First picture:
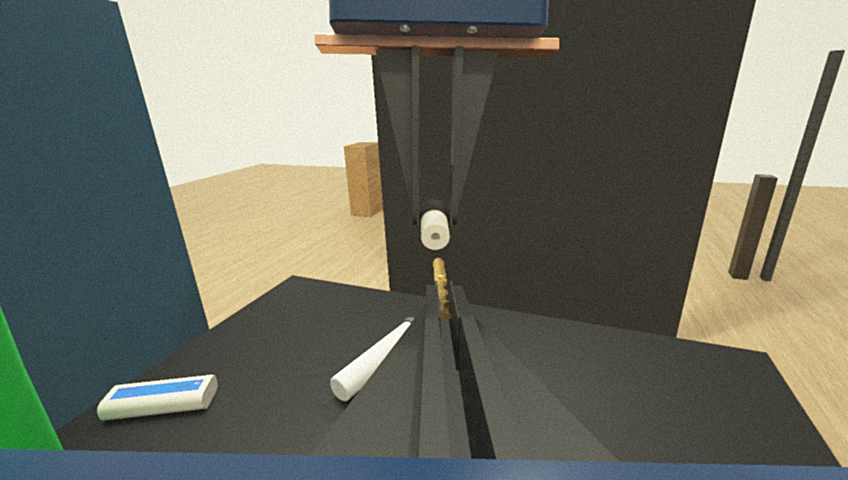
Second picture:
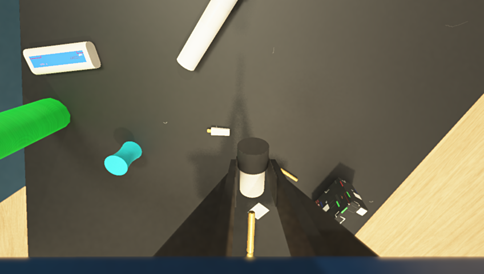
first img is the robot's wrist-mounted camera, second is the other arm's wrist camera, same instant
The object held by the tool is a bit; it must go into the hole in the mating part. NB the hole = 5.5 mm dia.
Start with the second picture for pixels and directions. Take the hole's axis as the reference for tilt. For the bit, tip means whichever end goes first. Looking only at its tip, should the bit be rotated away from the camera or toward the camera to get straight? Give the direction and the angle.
Toward the camera, 18°

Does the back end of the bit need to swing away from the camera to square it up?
Yes

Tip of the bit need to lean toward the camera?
Yes

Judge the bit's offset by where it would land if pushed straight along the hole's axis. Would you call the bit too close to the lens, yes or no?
No
